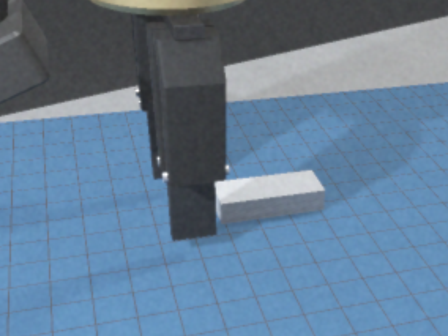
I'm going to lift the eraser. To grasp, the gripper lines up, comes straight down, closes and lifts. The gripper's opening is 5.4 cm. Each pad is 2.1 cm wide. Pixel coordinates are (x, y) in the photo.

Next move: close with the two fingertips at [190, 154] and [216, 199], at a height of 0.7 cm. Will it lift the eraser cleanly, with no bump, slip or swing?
No.
